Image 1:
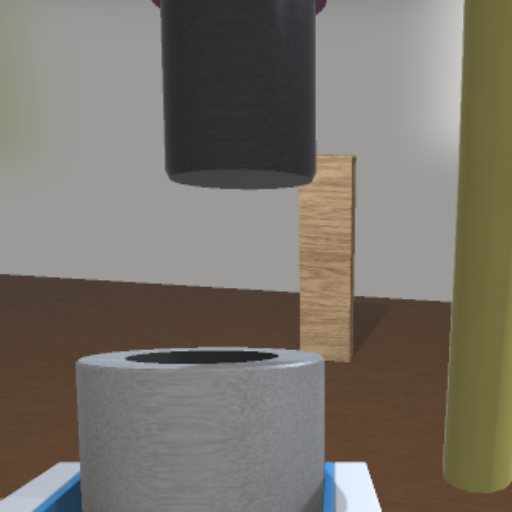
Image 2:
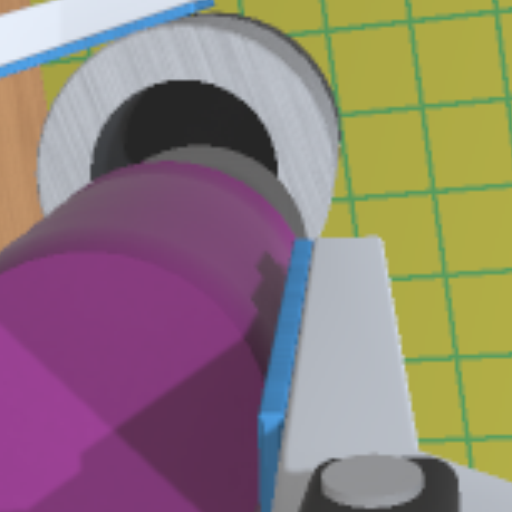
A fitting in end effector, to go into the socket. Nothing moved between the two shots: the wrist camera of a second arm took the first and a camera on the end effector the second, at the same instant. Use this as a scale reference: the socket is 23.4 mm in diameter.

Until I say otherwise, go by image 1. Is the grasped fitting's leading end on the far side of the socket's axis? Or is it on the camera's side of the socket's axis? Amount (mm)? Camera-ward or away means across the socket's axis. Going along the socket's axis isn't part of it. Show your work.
Leading end at (241, 180), socket at (203, 356)
Gap along the axis ≈ 26.8 mm
Pushed straight in, it lands at (244, 354)
Its miss has a component of 1.4 px away from the camera
Scale that way ≈ 0.55 px/mm
Offset = 1.4 / 0.55 = 2.5 mm
=> 2.5 mm to the far side
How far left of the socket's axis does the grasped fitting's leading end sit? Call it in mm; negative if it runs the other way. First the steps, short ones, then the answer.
Leading end at (241, 180), socket at (203, 356)
Gap along the axis ≈ 26.8 mm
Pushed straight in, it lands at (244, 354)
Its miss has a component of 41.5 px right
Scale that way ≈ 6.47 px/mm
Offset = 41.5 / 6.47 = 6.4 mm
=> -6.4
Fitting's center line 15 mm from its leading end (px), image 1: (240, 78)
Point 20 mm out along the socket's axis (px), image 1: (200, 223)
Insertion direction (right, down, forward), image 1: [0.00, 0.99, 0.12]
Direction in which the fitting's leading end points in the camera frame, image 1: [0.00, 0.99, 0.13]
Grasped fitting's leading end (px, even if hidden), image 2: (202, 250)
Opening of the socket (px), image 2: (184, 173)
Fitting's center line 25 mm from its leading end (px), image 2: (169, 302)
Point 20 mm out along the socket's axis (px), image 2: (162, 198)
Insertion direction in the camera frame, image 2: [0.01, -0.06, 1.00]
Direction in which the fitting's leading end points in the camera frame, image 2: [0.02, -0.07, 1.00]
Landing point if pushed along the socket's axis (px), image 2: (225, 209)
